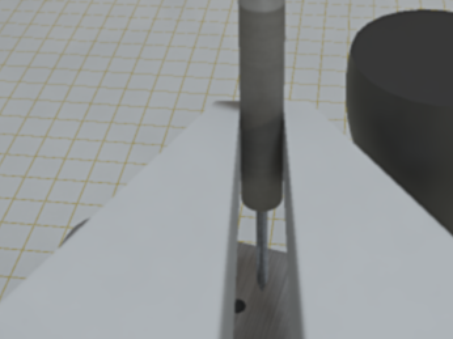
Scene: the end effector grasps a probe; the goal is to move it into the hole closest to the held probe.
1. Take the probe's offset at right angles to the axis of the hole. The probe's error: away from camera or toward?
Away from the camera.

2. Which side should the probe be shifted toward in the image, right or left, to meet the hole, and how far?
Left, 5.3 mm

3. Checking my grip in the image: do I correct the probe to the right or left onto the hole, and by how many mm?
Left, 5.3 mm

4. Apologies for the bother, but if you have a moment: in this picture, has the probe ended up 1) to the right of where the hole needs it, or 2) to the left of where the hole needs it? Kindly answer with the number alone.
1
